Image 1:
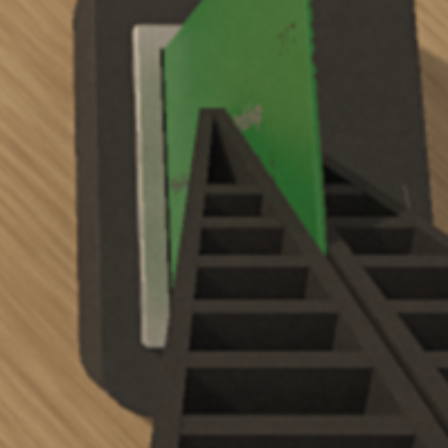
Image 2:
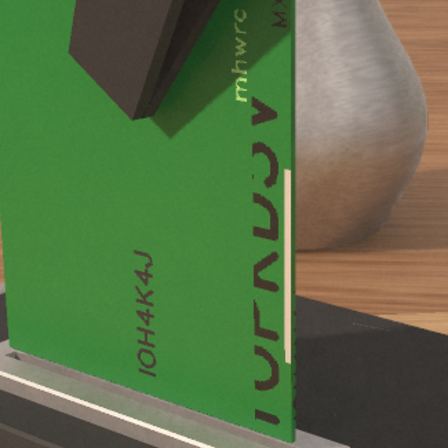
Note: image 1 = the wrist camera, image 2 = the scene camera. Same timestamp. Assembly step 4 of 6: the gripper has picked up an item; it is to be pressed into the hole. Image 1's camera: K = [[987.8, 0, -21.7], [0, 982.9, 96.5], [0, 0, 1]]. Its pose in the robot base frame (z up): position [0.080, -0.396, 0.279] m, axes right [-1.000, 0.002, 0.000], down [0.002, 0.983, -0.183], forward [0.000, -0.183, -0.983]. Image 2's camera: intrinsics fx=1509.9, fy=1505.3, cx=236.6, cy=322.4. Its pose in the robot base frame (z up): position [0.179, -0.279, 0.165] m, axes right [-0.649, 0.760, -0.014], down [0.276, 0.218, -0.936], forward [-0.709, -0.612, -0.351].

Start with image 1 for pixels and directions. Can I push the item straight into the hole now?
Yes. It's lined up and straight, so push it straight in.
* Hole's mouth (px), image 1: (169,180)
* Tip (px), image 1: (170,180)
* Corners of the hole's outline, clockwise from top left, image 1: (159,49), (169,49), (179,319), (169,319)
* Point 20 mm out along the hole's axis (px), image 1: (190,170)
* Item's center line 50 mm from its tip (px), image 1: (234,147)
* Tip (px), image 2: (141,391)
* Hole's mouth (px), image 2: (141,398)
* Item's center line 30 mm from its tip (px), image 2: (133,182)
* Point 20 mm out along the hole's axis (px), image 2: (136,262)
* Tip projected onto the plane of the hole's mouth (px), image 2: (141,398)
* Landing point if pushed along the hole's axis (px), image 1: (169,180)
